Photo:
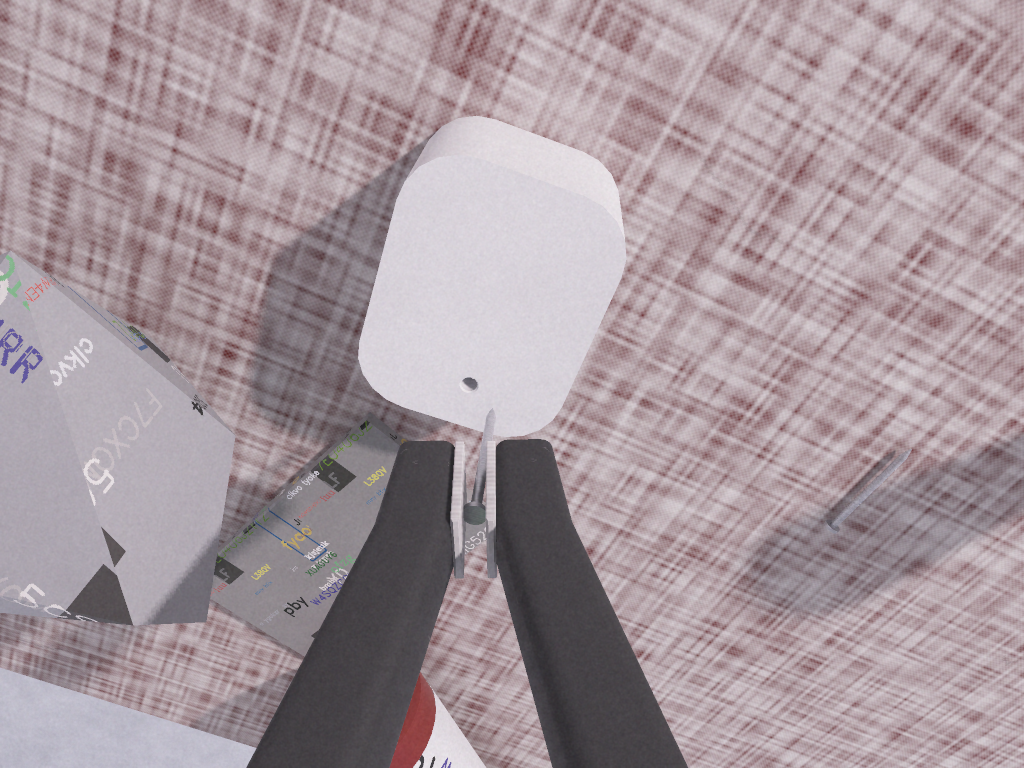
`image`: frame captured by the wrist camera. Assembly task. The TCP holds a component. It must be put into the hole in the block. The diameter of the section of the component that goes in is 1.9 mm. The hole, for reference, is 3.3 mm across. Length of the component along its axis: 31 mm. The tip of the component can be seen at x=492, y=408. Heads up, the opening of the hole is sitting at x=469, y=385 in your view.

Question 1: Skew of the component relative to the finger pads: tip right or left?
Right
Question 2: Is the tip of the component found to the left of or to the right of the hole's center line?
Right
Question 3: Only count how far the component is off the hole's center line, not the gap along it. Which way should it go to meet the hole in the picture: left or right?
Left
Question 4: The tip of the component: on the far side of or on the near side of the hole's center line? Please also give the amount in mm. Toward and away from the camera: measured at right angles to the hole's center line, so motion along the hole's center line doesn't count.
3 mm to the near side
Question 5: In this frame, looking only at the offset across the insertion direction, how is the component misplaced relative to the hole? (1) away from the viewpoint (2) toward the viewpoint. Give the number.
2
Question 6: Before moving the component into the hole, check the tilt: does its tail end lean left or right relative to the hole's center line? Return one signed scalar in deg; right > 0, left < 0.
0
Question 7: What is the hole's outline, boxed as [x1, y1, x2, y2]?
[461, 378, 477, 391]
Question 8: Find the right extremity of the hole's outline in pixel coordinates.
x=477, y=386
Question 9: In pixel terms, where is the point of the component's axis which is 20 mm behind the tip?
x=481, y=474
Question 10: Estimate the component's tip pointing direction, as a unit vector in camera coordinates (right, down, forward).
[0.07, -0.55, 0.83]
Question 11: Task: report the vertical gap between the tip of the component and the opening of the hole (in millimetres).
11
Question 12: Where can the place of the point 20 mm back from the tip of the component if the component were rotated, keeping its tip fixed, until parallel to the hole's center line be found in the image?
x=482, y=474
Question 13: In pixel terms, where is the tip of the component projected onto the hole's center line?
x=462, y=415
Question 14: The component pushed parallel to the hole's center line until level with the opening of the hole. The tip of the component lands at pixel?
x=497, y=378
